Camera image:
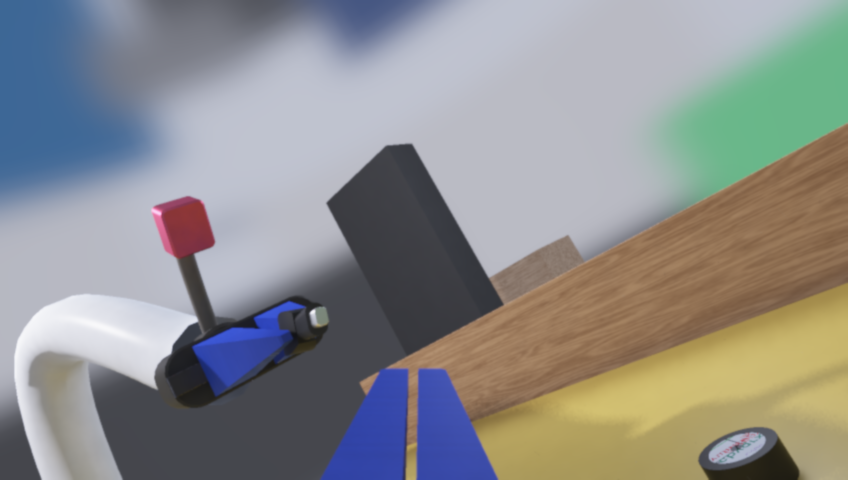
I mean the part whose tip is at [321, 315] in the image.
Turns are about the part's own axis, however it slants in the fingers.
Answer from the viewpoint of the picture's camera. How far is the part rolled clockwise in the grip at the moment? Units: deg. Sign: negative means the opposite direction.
15
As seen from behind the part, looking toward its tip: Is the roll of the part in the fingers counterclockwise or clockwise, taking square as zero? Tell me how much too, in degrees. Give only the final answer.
counterclockwise, 15°
